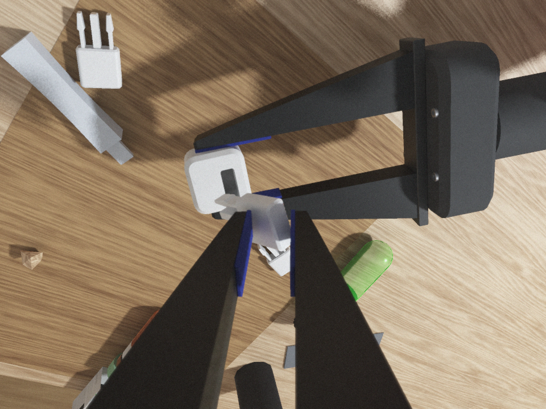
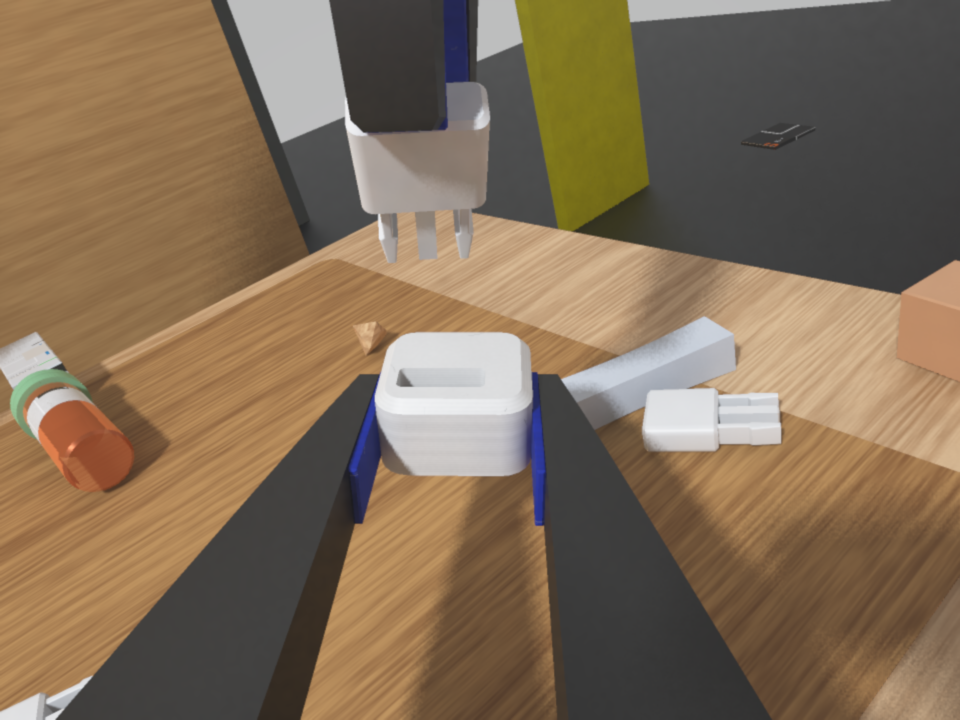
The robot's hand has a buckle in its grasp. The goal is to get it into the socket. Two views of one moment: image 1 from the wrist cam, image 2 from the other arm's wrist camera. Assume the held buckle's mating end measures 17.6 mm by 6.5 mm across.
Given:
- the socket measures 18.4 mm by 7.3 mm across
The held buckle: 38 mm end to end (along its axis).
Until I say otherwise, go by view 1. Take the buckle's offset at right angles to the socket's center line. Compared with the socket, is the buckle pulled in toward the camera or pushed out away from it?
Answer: Pushed out
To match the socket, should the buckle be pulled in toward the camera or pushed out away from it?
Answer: Pulled in
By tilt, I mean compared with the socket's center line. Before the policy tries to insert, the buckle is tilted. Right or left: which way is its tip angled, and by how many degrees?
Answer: Left, 33 degrees
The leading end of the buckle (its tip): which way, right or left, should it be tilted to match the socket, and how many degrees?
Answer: Right, 33°
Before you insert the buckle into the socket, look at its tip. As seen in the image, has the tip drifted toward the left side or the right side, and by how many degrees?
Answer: The left side, 33 degrees
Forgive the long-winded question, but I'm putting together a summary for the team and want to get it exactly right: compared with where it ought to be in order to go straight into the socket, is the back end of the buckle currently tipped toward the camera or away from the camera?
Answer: Toward
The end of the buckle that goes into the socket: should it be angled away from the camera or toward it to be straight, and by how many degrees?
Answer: Toward the camera, 2°
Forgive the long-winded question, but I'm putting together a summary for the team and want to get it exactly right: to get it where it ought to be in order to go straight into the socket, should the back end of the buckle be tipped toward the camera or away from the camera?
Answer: Away
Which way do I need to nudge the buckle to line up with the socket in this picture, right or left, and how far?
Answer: Right, 6.1 mm
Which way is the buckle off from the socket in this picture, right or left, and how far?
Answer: Left, 6.1 mm
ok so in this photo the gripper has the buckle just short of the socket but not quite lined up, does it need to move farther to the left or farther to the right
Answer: farther to the right
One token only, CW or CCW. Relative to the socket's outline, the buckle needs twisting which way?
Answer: CW
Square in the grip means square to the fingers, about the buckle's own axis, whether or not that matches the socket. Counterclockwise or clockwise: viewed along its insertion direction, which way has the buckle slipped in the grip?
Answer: It has slipped counterclockwise in the grip.
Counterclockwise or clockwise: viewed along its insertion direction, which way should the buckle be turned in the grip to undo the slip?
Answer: It should be turned clockwise in the grip.
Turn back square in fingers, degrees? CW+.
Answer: +20°
